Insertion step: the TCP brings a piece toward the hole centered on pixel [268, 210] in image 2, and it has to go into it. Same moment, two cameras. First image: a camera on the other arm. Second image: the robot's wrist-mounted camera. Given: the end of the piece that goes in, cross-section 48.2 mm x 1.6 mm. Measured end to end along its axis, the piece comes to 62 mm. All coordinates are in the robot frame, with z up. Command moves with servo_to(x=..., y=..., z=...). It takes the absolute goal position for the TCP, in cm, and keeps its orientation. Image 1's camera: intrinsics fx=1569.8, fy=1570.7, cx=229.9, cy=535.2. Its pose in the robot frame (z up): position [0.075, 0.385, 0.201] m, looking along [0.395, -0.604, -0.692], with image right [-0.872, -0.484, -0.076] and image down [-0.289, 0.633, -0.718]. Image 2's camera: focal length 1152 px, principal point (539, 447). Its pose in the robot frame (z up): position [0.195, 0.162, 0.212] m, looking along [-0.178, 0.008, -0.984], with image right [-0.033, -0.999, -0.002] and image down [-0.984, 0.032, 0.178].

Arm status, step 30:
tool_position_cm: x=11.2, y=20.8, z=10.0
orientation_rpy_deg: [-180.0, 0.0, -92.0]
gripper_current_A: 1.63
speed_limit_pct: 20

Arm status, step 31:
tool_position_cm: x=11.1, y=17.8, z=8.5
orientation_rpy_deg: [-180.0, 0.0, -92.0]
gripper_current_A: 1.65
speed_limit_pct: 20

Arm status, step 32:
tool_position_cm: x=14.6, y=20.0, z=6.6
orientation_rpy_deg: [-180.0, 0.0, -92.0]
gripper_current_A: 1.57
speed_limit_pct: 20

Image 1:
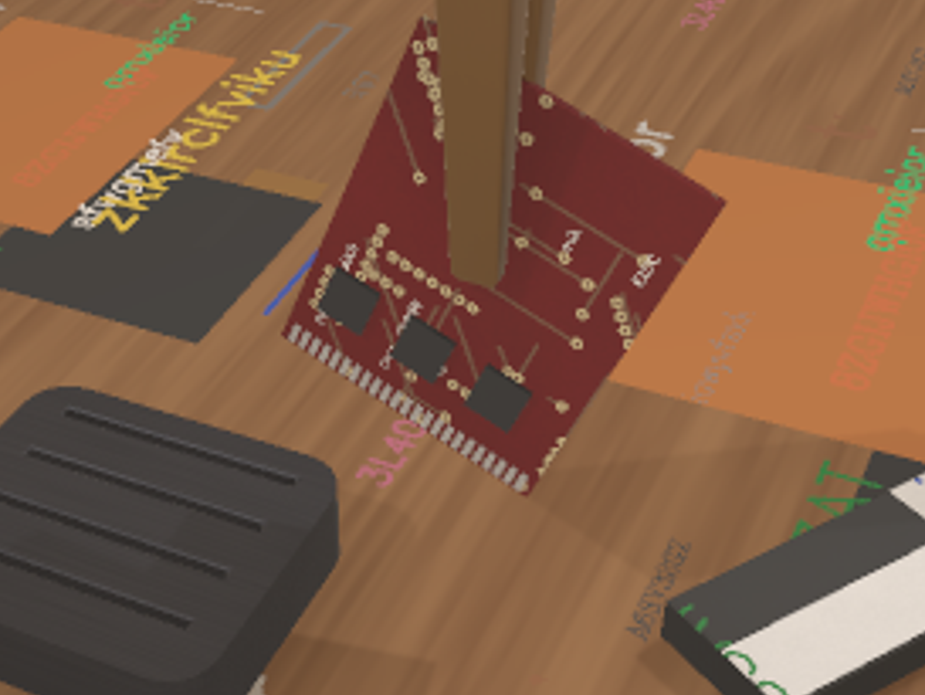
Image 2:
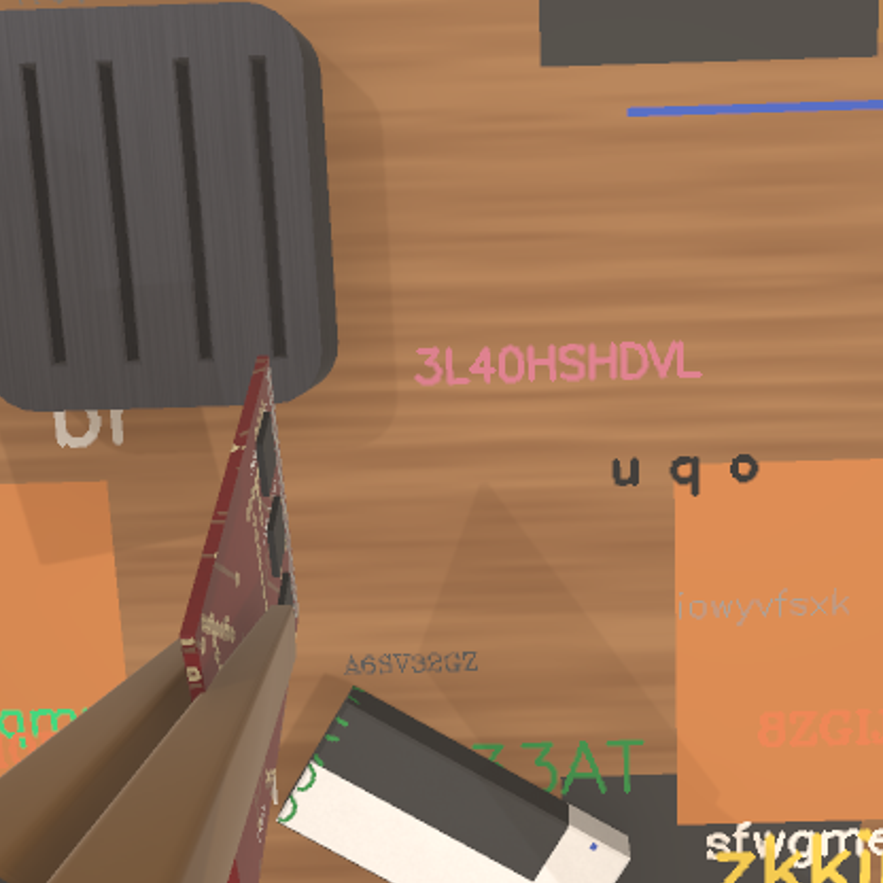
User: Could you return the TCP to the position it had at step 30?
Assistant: servo_to(x=11.2, y=20.8, z=10.0)
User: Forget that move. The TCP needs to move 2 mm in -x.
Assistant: servo_to(x=14.4, y=20.0, z=6.6)
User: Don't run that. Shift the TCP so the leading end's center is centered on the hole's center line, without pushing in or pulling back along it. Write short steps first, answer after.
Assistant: Now at x=14.6, y=20.0, z=6.6
Move by x=4.4, y=0.3, z=0.0
x: 14.6 + 4.4 = 19.0
y: 20.0 + 0.3 = 20.3
z: 6.6 + 0.0 = 6.6
=> servo_to(x=19.0, y=20.3, z=6.6)
